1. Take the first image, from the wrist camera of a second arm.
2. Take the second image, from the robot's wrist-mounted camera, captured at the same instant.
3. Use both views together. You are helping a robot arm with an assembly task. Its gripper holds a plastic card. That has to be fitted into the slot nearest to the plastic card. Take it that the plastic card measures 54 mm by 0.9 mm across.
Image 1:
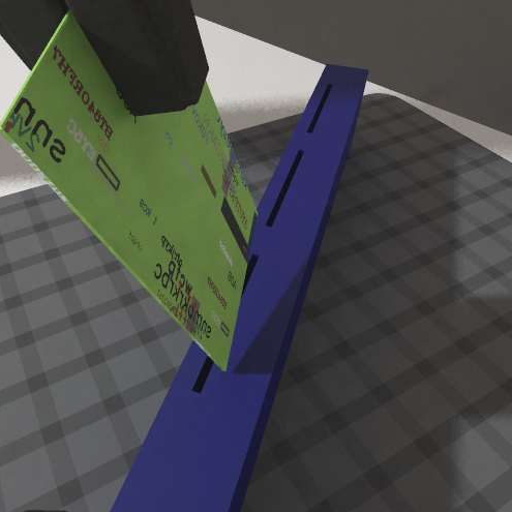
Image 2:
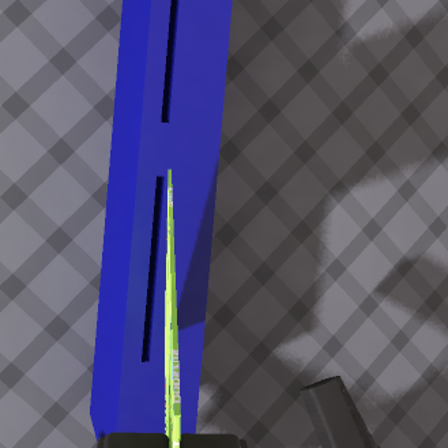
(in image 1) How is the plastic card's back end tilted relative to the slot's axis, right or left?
left
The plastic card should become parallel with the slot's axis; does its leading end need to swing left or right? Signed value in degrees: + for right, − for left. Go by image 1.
-17
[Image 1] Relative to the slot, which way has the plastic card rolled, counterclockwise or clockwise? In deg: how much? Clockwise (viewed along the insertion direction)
6° counterclockwise
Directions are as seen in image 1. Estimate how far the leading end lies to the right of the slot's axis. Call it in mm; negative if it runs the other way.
+3.4
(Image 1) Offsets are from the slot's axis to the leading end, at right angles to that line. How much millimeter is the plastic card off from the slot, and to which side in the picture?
3.4 mm to the right
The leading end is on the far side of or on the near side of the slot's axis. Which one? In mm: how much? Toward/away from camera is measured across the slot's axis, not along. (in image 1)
4.9 mm to the far side
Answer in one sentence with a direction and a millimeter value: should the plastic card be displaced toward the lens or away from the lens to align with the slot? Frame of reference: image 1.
It should be displaced 4.9 mm toward the lens.
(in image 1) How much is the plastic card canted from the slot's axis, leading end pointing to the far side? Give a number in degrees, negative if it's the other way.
+12
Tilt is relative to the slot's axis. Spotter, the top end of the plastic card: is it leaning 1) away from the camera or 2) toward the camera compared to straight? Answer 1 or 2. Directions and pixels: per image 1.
2
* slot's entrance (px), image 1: (229, 314)
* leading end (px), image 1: (242, 285)
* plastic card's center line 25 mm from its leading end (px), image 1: (215, 237)
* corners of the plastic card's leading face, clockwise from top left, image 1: (254, 217), (257, 217), (227, 366), (224, 366)
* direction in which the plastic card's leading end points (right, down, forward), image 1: [0.29, 0.50, 0.82]
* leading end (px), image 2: (167, 258)
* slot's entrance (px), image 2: (153, 269)
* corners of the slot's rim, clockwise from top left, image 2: (156, 175), (164, 176), (149, 361), (141, 362)
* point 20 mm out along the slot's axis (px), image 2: (171, 291)
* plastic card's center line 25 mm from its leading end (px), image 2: (168, 311)
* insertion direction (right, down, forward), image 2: [-0.25, -0.05, 0.97]
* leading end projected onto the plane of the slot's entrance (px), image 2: (160, 250)
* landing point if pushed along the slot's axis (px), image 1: (241, 302)
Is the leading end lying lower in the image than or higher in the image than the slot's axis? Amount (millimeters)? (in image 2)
5.5 mm higher
